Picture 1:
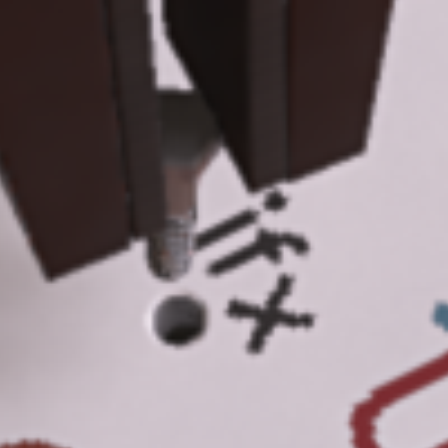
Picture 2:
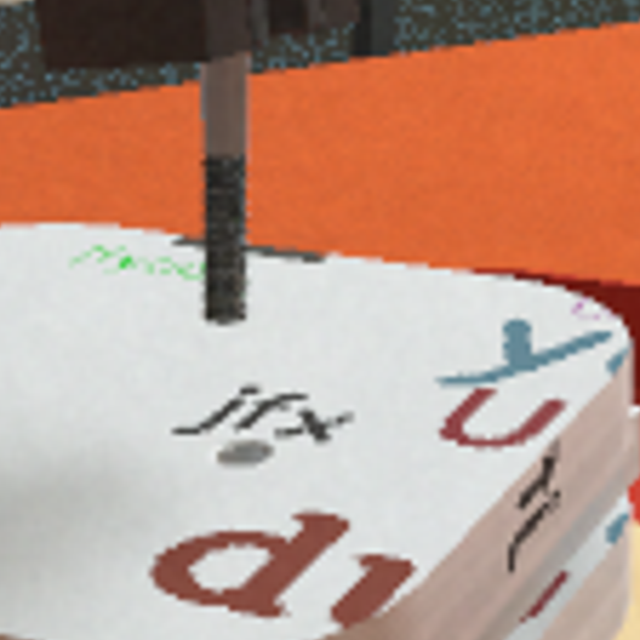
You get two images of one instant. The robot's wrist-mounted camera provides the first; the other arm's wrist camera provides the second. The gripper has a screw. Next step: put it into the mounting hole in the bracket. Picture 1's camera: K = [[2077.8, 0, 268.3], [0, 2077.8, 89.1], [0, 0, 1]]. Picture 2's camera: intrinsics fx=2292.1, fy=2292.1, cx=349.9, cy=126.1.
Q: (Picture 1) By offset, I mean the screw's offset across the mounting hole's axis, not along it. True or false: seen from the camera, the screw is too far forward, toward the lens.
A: False
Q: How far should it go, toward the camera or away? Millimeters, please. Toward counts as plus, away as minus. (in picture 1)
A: +1.2 mm
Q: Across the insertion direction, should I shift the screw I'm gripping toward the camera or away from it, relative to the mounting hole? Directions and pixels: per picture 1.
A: I should shift it toward the camera.
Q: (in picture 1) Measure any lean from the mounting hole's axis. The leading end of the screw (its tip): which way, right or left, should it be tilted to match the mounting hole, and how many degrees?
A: Right, 6°
